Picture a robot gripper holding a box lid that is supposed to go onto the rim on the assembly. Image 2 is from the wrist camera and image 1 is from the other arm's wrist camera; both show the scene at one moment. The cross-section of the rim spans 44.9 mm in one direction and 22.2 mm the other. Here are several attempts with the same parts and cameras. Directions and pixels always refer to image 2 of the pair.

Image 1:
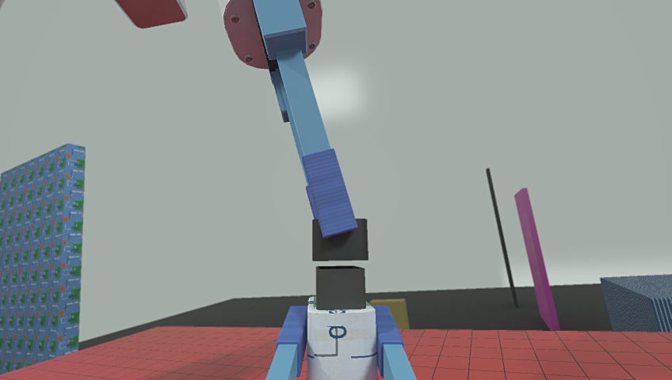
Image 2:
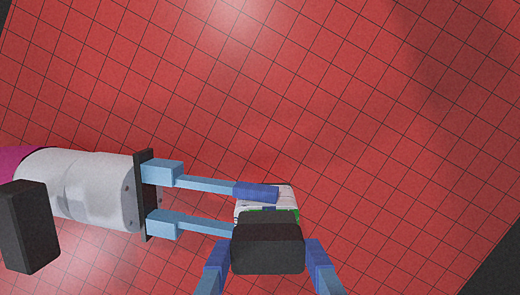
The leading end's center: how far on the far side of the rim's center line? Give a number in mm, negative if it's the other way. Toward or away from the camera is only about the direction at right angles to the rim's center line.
0
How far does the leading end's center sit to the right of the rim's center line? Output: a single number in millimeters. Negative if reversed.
0
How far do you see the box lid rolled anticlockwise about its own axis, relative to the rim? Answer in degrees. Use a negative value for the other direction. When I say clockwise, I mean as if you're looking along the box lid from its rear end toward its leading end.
0.0
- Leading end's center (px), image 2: [267, 239]
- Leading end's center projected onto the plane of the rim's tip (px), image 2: [267, 236]
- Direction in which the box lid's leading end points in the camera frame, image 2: [0.01, -0.26, 0.97]

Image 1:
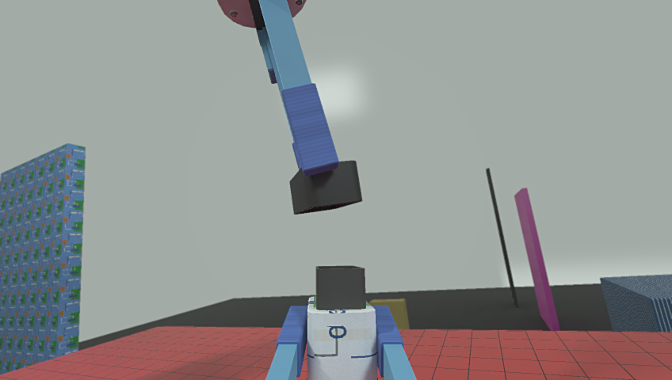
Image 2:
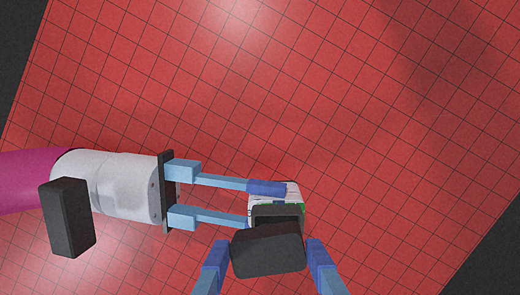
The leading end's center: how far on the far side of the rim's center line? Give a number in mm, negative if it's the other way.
-7
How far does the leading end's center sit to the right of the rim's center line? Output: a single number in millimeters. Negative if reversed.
-8
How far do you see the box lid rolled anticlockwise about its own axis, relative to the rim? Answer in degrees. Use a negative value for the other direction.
12.4
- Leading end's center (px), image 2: [269, 241]
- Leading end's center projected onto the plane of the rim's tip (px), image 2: [268, 219]
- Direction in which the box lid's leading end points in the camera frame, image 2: [0.11, -0.12, 0.99]

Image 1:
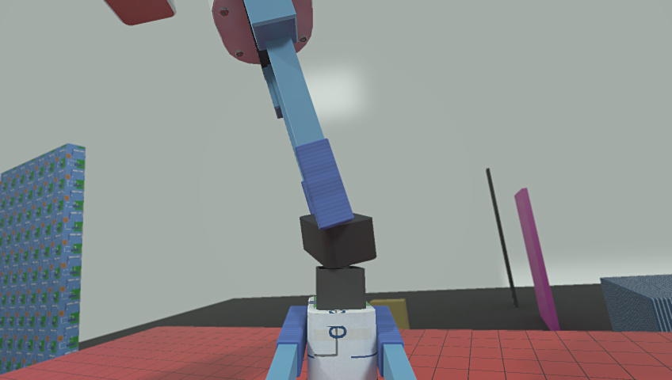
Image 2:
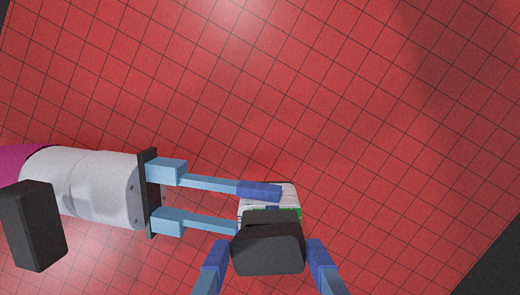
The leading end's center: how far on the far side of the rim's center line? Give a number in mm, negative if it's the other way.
0
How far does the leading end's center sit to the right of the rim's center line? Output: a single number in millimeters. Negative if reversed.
0
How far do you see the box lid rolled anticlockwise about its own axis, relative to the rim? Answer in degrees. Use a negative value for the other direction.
15.2
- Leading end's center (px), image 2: [271, 241]
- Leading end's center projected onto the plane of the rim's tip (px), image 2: [271, 234]
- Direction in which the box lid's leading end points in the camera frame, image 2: [0.28, -0.16, 0.95]

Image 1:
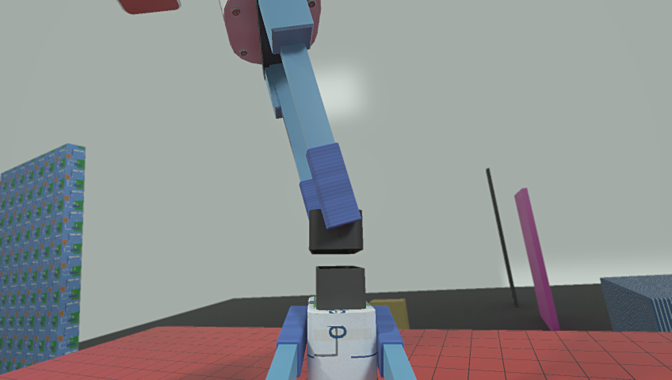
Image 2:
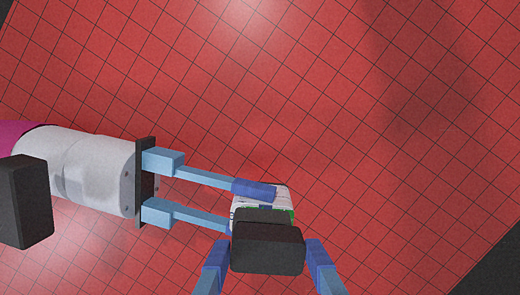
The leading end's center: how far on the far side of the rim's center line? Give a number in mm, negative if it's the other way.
-1
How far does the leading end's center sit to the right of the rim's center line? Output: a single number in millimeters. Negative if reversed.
4
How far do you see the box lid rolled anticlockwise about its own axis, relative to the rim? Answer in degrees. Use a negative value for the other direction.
-1.4
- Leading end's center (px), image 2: [266, 239]
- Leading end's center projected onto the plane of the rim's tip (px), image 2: [266, 232]
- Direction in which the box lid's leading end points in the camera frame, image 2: [-0.03, -0.27, 0.96]
